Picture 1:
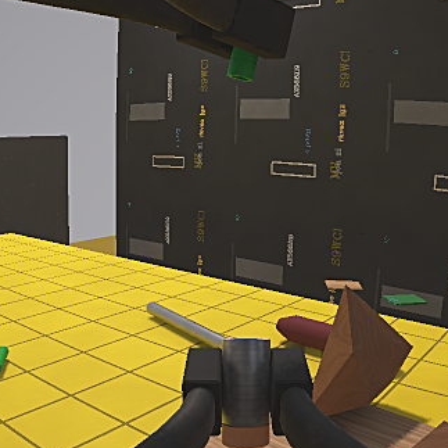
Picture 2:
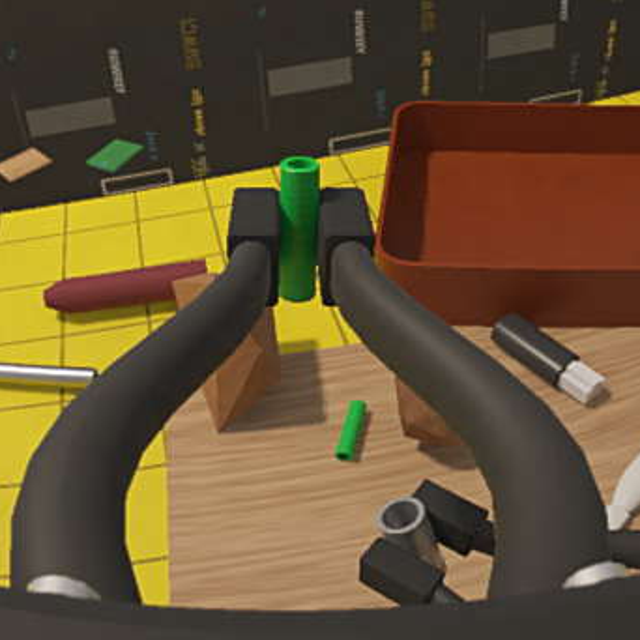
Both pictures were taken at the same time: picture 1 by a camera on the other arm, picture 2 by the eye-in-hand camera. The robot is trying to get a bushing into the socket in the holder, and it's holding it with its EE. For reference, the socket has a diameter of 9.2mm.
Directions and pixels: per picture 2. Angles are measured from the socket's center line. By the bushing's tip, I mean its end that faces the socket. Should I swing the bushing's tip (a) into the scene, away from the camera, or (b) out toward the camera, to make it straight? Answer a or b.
b
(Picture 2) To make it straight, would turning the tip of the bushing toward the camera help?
Yes
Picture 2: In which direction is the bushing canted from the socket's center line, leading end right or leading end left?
left
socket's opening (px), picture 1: x=246, y=339
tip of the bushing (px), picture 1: x=239, y=78
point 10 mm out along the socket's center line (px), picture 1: x=246, y=298
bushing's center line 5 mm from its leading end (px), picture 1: x=243, y=60
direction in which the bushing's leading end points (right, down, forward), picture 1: [-0.21, 0.96, 0.19]
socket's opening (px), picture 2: x=400, y=515
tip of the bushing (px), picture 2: x=297, y=293
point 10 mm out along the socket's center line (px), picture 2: x=389, y=489
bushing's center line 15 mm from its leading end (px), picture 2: x=298, y=223
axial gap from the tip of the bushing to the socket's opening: 0.0683 m
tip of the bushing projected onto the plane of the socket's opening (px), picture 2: x=393, y=518
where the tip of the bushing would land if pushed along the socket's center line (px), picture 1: x=240, y=339
